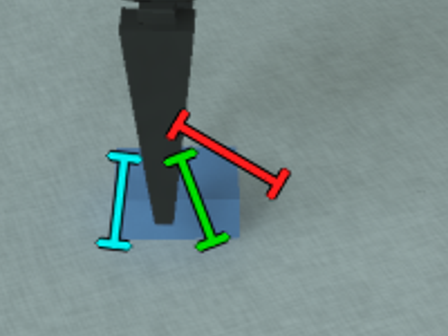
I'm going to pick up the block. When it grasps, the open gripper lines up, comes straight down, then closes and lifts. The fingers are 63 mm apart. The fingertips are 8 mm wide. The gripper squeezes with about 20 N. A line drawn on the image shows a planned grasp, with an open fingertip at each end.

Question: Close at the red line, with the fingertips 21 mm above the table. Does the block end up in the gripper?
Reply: No.
